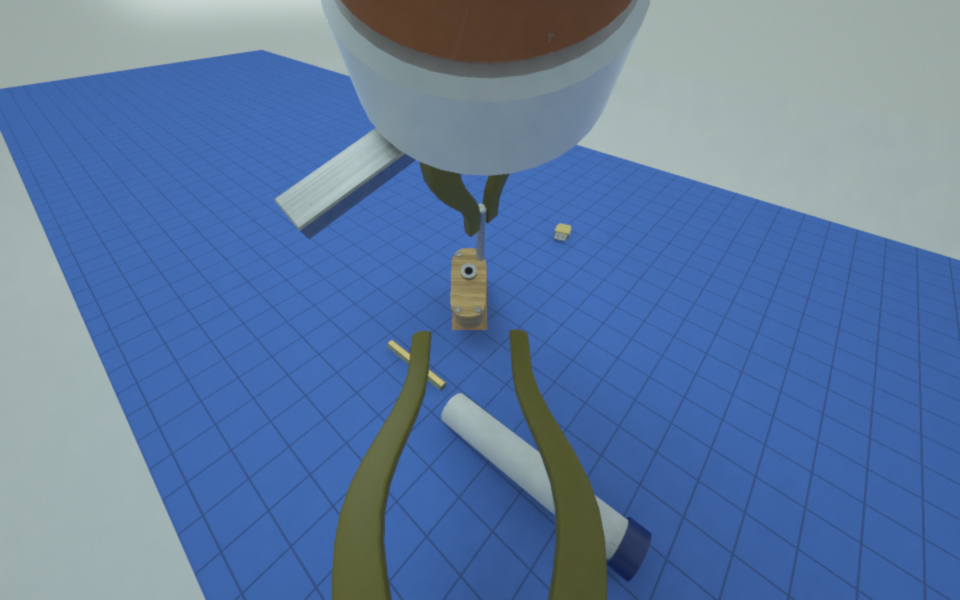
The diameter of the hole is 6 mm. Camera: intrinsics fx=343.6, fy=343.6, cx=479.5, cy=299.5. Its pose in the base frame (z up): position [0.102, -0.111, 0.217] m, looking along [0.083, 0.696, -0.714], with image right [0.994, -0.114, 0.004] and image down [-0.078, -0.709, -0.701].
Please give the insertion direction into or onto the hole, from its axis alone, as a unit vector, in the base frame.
[0.06, 0.49, -0.87]
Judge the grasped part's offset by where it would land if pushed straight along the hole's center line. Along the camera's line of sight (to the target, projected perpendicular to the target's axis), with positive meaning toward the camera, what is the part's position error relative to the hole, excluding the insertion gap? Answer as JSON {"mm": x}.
{"mm": -5}
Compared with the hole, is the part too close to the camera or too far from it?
Too far
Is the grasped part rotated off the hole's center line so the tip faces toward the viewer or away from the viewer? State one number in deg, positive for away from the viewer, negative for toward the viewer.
0
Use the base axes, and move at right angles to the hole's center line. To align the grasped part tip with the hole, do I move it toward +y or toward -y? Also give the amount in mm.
4 mm -y
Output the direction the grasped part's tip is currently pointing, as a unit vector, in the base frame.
[0.06, 0.49, -0.87]
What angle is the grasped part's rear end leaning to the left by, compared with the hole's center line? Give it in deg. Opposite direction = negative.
0
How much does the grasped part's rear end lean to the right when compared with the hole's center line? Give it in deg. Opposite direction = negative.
0
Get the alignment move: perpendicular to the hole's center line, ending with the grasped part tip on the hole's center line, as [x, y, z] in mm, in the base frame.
[-8.8, -3.7, -2.7]
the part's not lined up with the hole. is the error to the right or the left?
to the right
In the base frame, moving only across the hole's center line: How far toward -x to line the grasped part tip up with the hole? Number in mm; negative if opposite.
+9
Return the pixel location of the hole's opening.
(468, 270)
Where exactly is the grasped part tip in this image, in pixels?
(480, 257)
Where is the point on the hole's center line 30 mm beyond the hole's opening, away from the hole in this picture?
(467, 254)
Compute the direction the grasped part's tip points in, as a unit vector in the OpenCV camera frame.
[0.00, 0.25, 0.97]
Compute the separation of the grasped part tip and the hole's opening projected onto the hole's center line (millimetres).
11
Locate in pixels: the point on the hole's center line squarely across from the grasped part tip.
(468, 265)
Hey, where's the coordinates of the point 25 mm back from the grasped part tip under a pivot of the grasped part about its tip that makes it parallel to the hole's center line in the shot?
(480, 242)
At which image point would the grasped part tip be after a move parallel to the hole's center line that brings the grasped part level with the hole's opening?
(480, 263)
